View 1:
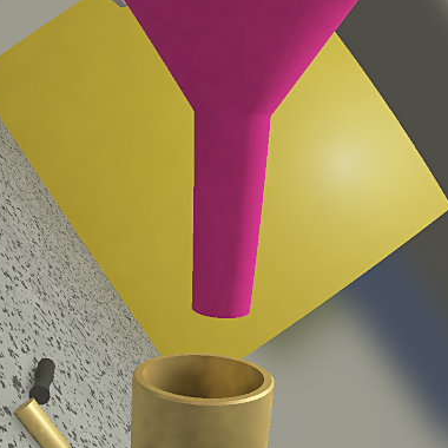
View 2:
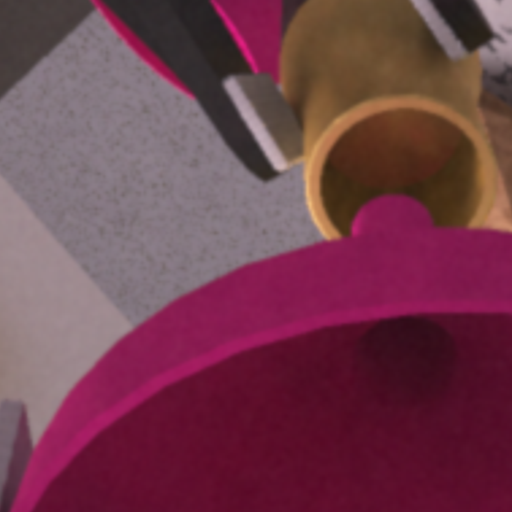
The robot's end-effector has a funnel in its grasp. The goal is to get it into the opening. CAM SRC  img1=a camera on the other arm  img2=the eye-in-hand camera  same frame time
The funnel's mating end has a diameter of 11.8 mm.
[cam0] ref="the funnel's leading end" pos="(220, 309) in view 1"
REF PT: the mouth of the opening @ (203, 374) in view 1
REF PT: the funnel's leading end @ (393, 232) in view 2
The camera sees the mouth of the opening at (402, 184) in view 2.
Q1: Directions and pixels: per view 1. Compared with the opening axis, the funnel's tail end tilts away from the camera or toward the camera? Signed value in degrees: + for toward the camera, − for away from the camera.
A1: 3
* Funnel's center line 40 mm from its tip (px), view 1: (234, 57)
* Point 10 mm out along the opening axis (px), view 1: (207, 317)
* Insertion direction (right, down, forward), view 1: [-0.04, 0.99, 0.16]
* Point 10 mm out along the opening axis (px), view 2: (408, 219)
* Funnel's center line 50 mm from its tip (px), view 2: (416, 473)
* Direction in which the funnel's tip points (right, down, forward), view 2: [0.00, -0.21, 0.98]
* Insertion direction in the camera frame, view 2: [-0.03, -0.25, 0.97]
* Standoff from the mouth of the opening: 11.5 mm
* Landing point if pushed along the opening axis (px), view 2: (386, 191)
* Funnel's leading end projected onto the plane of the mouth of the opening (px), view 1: (216, 375)
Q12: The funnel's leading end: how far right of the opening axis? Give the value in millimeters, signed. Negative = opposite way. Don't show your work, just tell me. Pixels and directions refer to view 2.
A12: -2.1
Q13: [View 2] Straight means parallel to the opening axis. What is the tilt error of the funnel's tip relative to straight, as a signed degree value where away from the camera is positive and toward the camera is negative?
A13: +3°
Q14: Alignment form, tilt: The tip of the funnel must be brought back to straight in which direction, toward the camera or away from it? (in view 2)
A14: The tip must be brought back 3° toward the camera.
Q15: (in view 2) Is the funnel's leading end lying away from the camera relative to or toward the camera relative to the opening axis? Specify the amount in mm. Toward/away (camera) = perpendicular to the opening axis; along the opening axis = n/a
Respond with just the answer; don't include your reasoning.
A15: Away, 0.5 mm
